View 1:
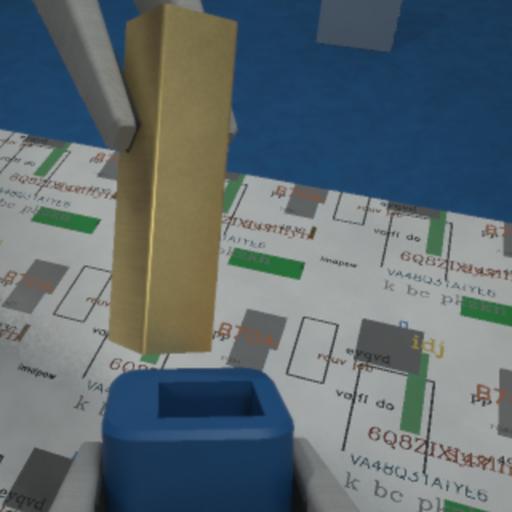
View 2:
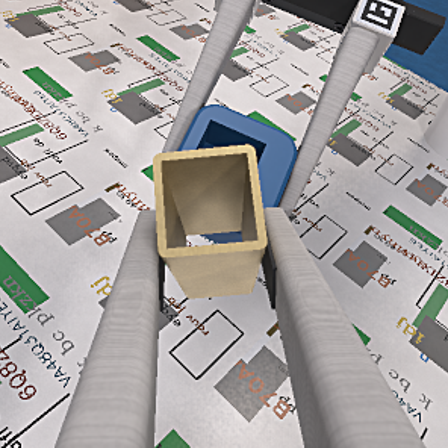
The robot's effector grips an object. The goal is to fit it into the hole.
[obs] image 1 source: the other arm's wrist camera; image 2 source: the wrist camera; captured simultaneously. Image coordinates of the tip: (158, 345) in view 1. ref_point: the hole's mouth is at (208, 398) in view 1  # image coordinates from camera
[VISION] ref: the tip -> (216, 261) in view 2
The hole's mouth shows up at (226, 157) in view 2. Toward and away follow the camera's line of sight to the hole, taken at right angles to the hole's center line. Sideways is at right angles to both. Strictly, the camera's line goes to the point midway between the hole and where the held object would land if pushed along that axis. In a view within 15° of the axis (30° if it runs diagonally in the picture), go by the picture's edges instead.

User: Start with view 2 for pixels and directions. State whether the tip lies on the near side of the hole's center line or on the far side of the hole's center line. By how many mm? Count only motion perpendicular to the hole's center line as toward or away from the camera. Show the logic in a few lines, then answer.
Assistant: View 2: tip at (216, 261), hole at (226, 157)
View 1: tip at (158, 345), hole at (208, 398)
Let g be the gap along the axis, d the offset away from view 2's camera, and s the offset to the right in view 2
s ≈ 8.4 mm
In view 2 it looks -30.5 mm out along the axis: 0.37 g + 0.93 d - 0.05 s = -30.5
In view 1 it looks 13.0 mm out along the axis: 0.94 g - 0.35 d - 0.04 s = 13.0
Solving: g = 1.9 mm, d = -33.1 mm
Answer: 33.1 mm to the near side
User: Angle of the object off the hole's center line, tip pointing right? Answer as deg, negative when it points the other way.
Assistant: 5
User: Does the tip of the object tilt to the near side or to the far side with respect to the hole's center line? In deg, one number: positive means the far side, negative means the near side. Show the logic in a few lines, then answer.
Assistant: If it were straight, the object would be seen about 13° from end-on
It's seen about 8° from end-on
Its back end leans 13 - 8 = 5° to the near side, so its tip points to the far side
Answer: 5
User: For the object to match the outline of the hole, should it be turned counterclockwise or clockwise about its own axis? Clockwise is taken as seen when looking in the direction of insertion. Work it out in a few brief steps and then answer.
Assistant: Across its tip, its midline runs from (183, 264) to (249, 258)
Matched to the hole, that would run from (186, 247) to (247, 275)
So it's rolled about 29° counterclockwise
Answer: Clockwise
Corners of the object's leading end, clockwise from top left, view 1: (105, 339), (173, 337), (213, 352), (142, 354)
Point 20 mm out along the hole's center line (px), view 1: (207, 302)
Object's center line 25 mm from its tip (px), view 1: (165, 245)
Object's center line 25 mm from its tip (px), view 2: (214, 247)
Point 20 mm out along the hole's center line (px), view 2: (234, 133)
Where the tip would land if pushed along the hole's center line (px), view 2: (215, 262)
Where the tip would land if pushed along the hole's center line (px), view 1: (158, 352)
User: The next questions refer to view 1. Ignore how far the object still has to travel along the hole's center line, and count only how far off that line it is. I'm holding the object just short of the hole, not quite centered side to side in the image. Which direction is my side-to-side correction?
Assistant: Rightward.
